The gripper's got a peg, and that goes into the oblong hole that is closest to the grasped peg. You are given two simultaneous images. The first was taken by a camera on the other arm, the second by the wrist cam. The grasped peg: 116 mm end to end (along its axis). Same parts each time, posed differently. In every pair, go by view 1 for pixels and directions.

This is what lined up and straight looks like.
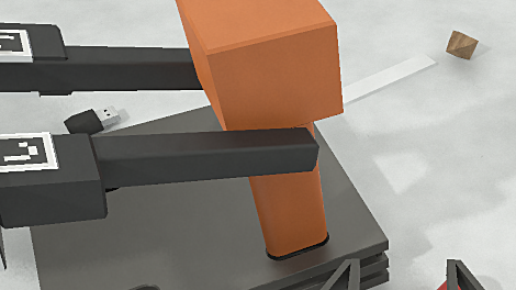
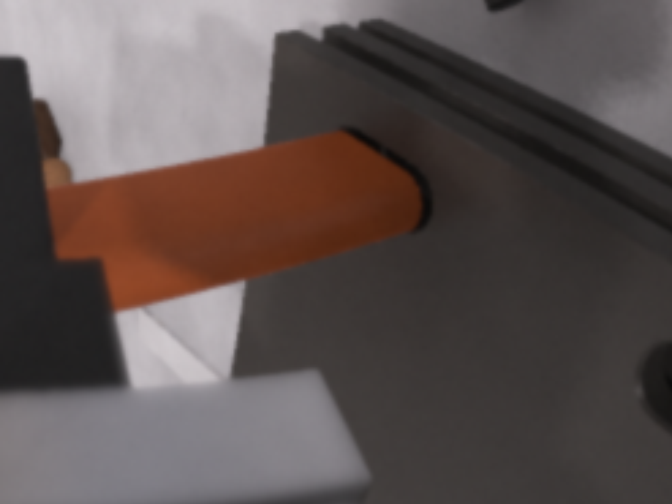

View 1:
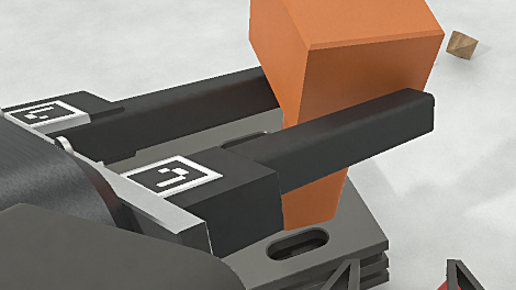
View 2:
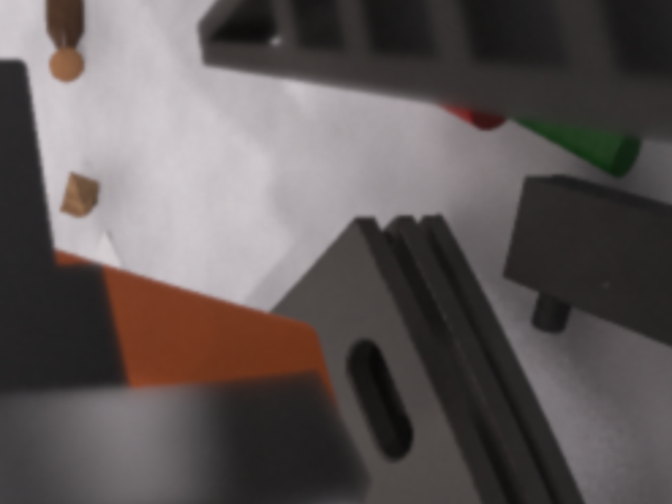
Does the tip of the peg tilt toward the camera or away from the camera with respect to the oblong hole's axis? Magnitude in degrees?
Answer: Away, 12 deg

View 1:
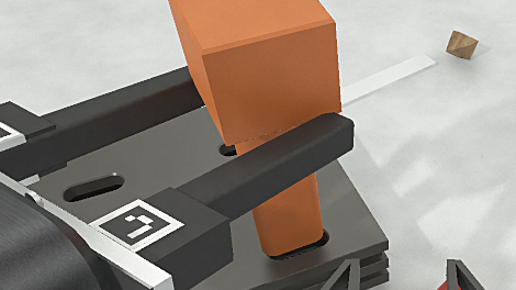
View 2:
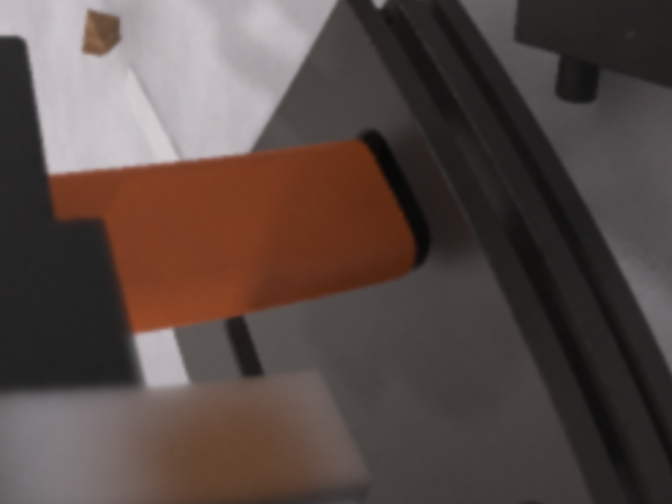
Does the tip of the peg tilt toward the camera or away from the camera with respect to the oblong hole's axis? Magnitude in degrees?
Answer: Away, 1 deg

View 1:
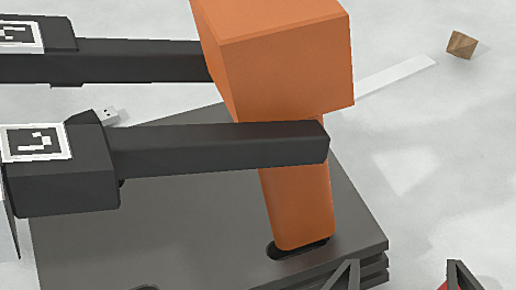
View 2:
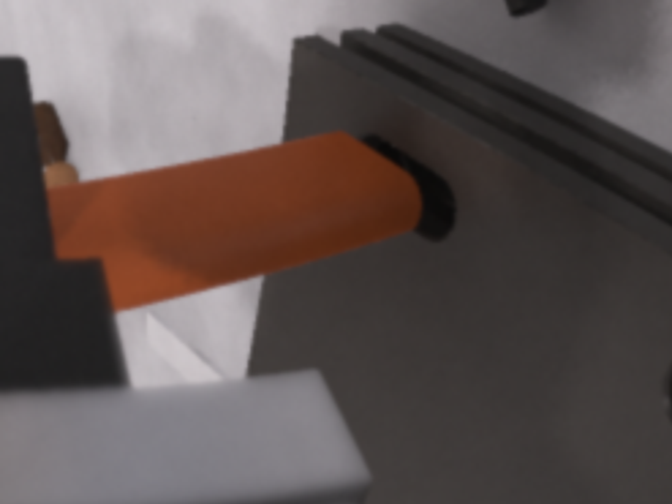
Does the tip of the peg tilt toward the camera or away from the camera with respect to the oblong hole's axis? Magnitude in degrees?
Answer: 0 deg

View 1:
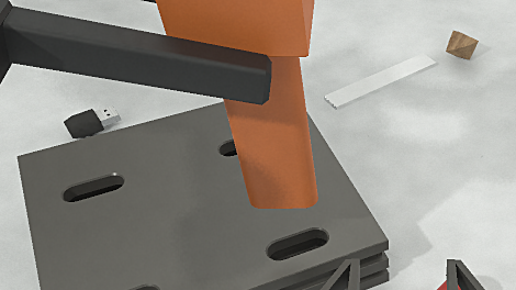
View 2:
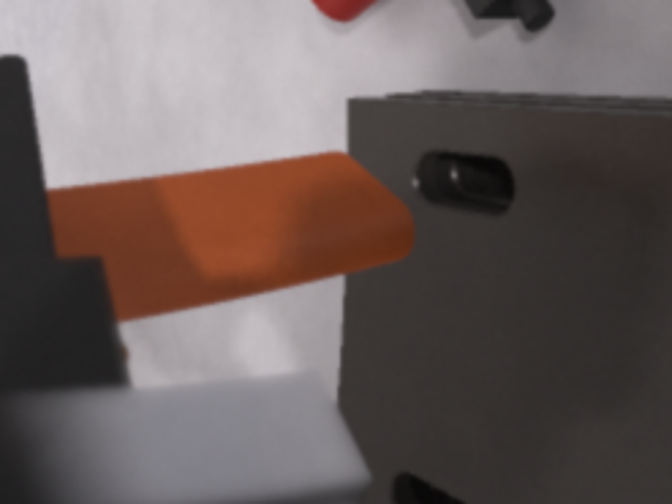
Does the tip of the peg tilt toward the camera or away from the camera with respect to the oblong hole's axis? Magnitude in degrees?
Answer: Toward, 1 deg
